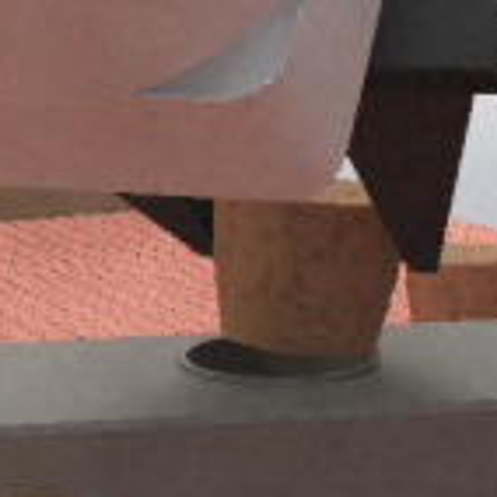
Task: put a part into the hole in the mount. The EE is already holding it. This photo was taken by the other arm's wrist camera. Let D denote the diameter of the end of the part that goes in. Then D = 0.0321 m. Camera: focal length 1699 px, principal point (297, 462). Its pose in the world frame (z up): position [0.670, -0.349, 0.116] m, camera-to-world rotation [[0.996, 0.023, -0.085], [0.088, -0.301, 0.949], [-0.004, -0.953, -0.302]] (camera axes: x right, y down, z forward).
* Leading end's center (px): (298, 337)
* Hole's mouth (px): (279, 353)
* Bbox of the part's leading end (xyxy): [220, 319, 375, 356]
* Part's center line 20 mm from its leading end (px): (310, 223)
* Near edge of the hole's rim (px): (279, 377)
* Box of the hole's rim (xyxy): [186, 332, 372, 377]
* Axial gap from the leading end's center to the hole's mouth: 3.3 mm
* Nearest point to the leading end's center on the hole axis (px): (279, 335)
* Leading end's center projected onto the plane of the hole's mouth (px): (298, 355)

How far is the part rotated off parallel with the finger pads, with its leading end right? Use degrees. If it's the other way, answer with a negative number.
-6

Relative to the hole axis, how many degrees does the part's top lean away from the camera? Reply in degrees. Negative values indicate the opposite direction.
1

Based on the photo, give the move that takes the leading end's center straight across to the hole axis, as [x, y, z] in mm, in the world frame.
[-3.5, 1.2, 0.0]

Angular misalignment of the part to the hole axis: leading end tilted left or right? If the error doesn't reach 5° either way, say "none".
Left

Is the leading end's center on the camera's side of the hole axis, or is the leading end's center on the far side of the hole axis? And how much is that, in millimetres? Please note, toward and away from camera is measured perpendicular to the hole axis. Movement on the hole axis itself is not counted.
Can't tell exactly from this view: somewhere between 7.0 mm to the camera's side and 4.0 mm to the far side. I'd look again from closer, or from another side.
